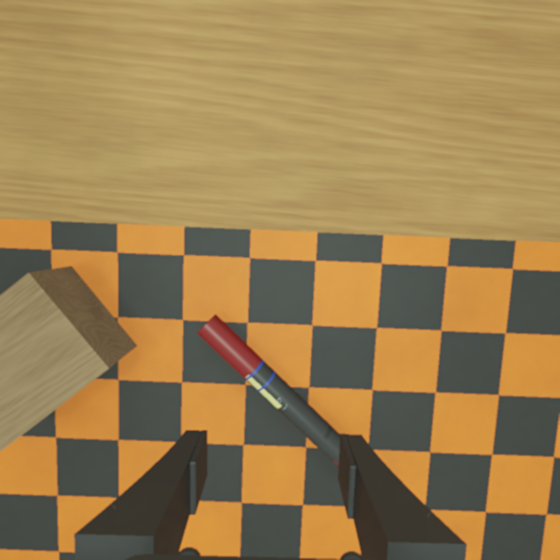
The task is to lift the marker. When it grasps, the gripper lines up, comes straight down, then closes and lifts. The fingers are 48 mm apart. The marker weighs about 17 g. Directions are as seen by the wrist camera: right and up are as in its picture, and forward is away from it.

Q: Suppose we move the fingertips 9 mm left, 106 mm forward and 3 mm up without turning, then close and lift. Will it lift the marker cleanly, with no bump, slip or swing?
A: Yes.
